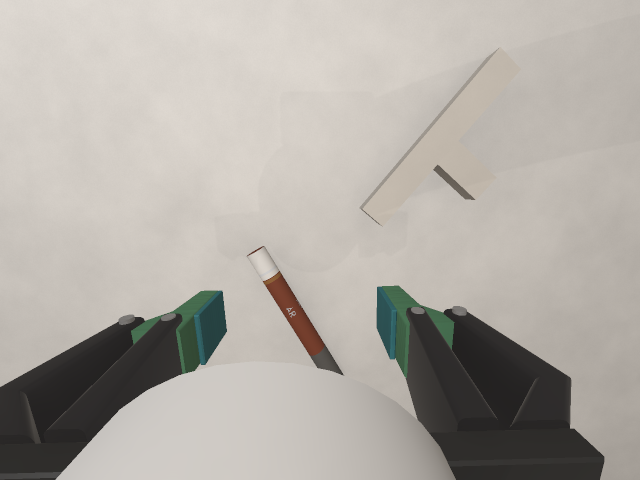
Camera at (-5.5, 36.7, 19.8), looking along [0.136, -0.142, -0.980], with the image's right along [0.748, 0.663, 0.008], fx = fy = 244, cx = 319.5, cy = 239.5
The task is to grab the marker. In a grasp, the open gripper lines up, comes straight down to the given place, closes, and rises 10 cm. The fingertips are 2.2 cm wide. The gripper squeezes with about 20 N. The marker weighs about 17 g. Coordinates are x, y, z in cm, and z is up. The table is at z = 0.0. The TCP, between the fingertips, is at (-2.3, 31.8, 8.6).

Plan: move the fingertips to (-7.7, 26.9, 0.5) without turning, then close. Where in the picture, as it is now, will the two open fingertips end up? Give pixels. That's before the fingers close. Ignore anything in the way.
(172, 265) and (264, 262)

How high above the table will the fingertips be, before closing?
0.5 cm

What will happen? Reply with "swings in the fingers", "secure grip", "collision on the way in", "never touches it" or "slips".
collision on the way in
